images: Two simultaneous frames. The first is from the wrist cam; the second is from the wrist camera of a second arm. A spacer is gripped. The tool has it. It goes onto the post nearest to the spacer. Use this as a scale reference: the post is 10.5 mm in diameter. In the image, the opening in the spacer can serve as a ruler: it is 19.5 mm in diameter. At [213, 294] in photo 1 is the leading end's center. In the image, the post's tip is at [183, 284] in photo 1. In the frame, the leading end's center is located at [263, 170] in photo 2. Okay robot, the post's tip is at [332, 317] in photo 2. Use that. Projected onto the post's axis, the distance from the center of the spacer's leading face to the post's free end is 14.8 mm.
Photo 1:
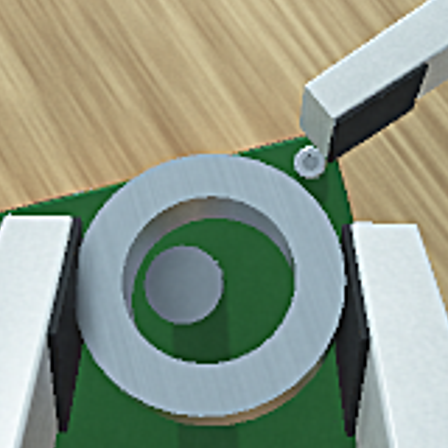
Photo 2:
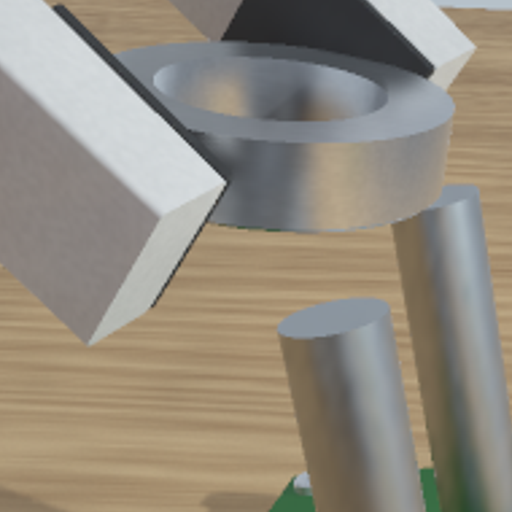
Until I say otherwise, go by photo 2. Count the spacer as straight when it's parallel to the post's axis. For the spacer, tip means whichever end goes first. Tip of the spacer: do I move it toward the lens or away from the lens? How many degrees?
Toward the lens, 7.3°
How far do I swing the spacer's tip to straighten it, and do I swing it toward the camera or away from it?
7.3°, toward the camera
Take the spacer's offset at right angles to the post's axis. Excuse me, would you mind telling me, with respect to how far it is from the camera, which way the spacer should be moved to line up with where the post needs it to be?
Farther from the camera
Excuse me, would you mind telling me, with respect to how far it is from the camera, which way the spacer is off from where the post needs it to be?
Too near the camera
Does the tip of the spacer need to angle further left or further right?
Further right
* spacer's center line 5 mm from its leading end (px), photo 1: [210, 282]
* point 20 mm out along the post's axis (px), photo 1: [174, 286]
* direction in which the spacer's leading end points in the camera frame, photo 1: [0.04, 0.41, 0.91]
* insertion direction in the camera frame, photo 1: [-0.02, 0.12, 0.99]
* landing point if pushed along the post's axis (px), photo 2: [298, 334]
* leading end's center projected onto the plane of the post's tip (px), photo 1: [215, 292]
